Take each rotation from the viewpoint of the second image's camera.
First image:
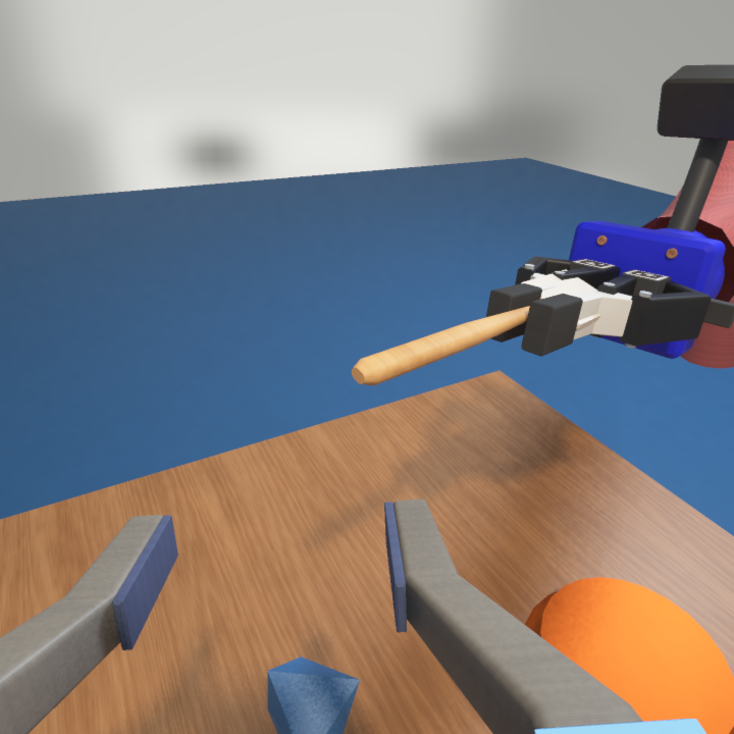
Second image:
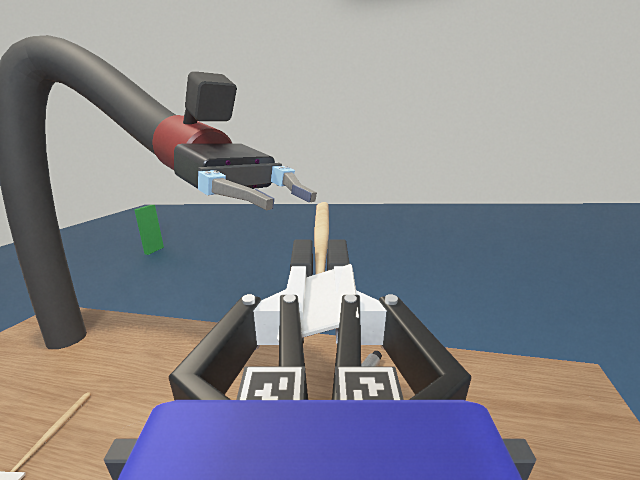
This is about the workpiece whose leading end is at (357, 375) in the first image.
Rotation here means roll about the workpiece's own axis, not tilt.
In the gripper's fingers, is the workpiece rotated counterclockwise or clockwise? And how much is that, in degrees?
counterclockwise, 19 degrees
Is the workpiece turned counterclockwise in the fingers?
yes
